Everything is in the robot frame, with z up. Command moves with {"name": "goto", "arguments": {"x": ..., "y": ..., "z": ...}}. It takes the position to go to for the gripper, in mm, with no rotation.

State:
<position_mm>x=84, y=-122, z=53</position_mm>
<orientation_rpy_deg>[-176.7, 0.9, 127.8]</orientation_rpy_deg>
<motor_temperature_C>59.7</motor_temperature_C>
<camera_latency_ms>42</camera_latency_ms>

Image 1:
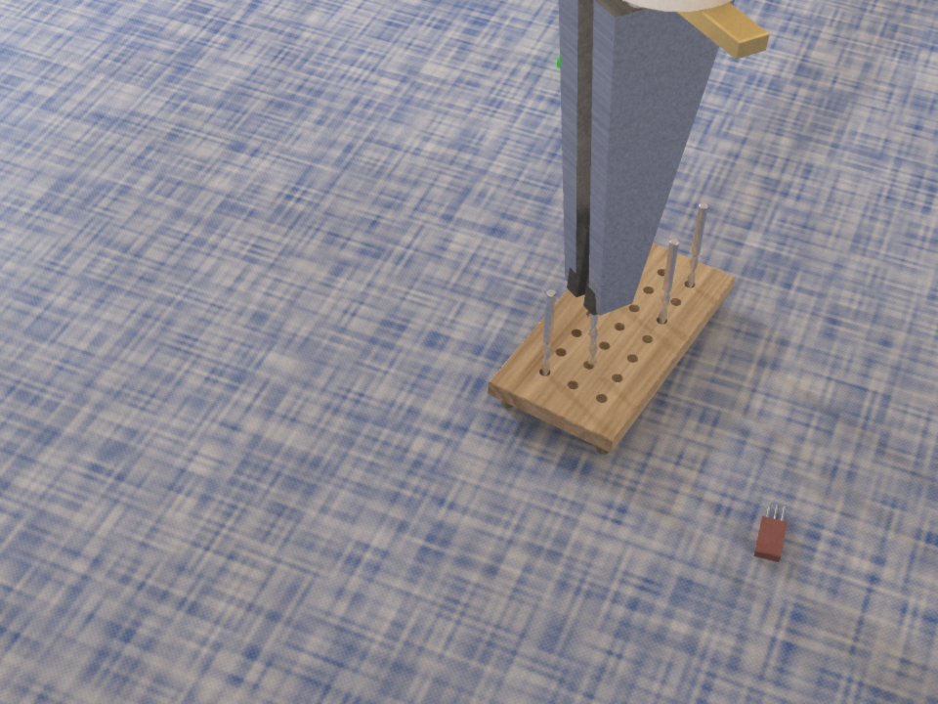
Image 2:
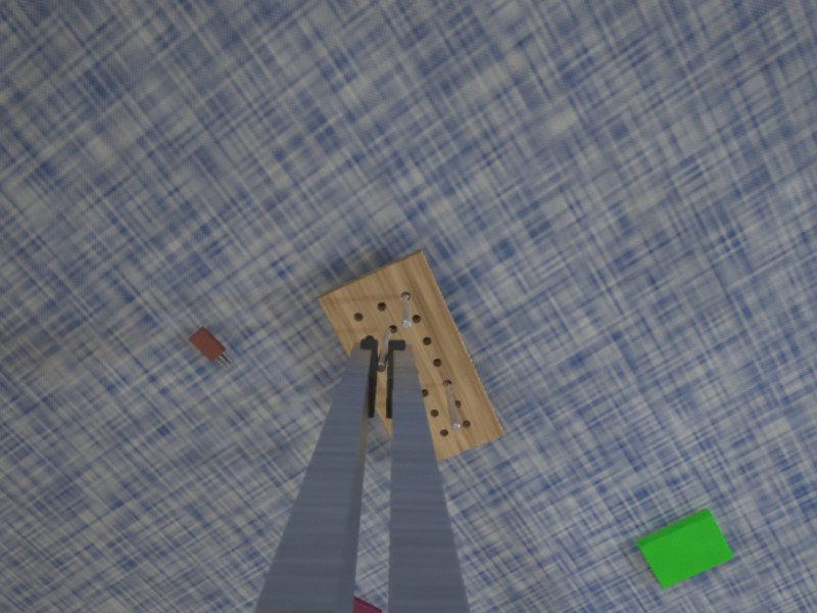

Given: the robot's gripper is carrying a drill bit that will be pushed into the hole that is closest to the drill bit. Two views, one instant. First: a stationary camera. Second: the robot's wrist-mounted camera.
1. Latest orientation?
[-176.7, 0.9, 127.8]
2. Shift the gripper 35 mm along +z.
{"name": "goto", "arguments": {"x": 84, "y": -122, "z": 88}}
